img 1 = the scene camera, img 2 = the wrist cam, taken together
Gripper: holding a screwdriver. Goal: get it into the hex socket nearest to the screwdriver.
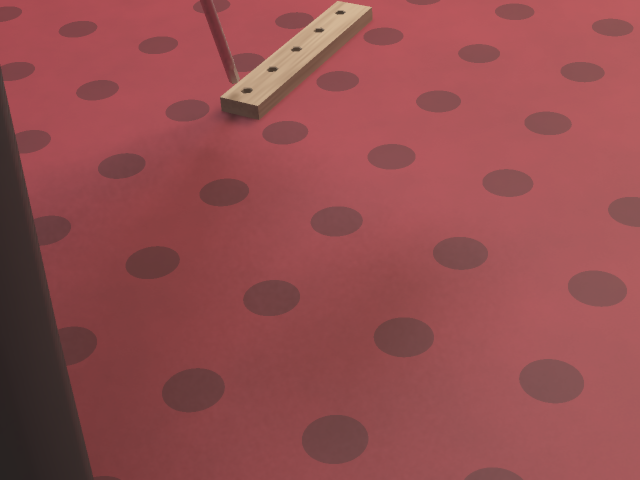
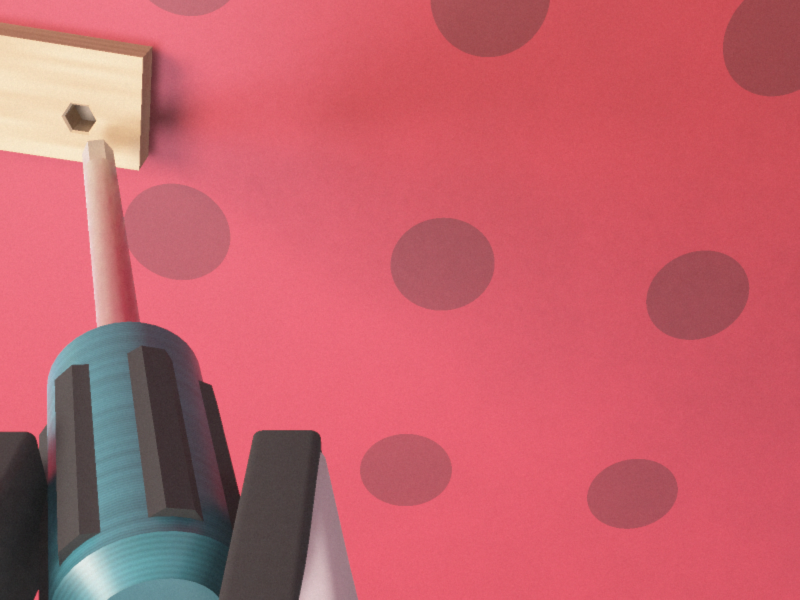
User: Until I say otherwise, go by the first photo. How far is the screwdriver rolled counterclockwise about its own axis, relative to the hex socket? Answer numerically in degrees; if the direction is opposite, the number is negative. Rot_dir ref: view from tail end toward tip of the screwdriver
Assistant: +10
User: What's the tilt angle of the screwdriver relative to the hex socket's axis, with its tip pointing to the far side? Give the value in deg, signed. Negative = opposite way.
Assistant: +14
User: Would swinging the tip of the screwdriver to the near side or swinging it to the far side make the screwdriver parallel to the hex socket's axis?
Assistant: near side
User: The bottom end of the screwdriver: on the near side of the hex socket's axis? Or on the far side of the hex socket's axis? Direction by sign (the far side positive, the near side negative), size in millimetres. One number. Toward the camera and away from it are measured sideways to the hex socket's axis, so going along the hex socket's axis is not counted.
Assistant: -2.8
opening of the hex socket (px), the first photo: [246, 90]
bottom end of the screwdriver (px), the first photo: [234, 80]
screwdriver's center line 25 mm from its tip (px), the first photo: [221, 45]
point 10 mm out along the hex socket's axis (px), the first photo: [244, 73]
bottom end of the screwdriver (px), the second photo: [97, 151]
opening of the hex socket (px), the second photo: [80, 119]
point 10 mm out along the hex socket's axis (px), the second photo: [64, 136]
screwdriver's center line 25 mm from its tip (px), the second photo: [104, 207]
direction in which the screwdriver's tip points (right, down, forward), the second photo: [-0.31, -0.51, 0.81]
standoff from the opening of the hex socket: 7.8 mm
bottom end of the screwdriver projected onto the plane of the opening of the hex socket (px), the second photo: [108, 137]
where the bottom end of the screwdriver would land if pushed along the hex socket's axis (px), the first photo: [236, 93]
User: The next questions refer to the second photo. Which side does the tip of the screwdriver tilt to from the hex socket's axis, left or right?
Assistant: left
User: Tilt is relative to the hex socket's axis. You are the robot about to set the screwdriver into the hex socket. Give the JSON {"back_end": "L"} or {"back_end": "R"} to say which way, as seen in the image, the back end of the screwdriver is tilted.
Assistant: {"back_end": "R"}
